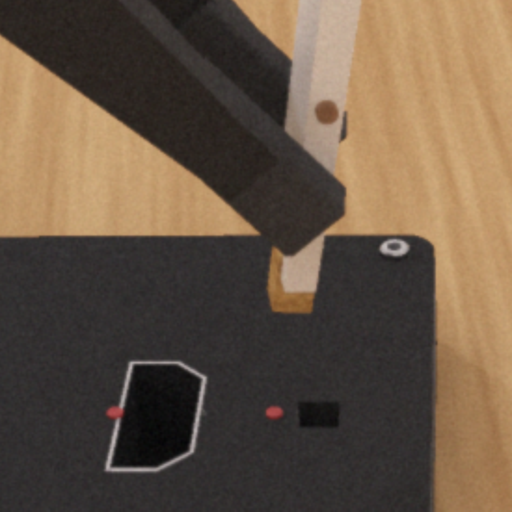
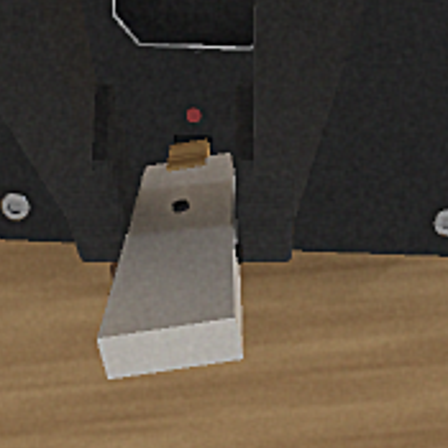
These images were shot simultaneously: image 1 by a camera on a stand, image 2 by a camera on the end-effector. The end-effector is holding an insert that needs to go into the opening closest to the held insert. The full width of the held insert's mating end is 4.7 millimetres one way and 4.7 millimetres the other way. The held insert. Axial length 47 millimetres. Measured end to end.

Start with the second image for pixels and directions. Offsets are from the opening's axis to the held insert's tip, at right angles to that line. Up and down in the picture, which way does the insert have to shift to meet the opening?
Down

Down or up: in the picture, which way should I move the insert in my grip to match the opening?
down

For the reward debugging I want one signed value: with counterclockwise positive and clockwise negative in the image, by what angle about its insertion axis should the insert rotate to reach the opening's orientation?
-12°

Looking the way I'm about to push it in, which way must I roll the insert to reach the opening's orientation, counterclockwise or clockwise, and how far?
Clockwise, 12°.

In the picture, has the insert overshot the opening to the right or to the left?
It has overshot to the right.

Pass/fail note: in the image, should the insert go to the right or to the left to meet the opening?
To the left

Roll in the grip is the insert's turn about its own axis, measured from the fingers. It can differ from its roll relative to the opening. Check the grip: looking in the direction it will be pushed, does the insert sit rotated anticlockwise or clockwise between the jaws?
It sits rotated anticlockwise between the jaws.

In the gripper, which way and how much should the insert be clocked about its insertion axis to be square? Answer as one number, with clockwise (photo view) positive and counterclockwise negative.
10°

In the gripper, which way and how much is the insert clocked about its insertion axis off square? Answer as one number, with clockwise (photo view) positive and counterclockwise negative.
-10°

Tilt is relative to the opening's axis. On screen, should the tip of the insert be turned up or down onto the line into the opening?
down

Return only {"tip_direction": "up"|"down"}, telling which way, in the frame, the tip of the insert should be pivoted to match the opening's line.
{"tip_direction": "down"}
